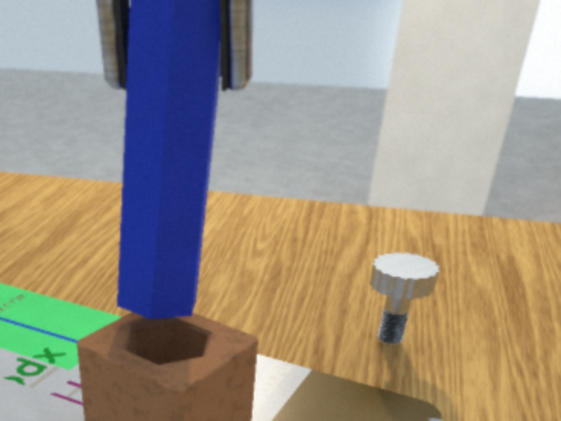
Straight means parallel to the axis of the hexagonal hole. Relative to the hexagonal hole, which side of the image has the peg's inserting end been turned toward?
Left

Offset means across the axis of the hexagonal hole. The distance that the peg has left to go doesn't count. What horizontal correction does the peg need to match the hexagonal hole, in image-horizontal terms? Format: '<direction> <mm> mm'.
right 3 mm

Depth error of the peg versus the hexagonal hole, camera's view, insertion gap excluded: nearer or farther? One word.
farther

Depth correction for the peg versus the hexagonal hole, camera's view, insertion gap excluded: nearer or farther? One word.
nearer

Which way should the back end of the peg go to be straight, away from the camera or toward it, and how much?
Toward the camera, 6 degrees.

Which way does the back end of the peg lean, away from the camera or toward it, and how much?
Away from the camera, 6 degrees.
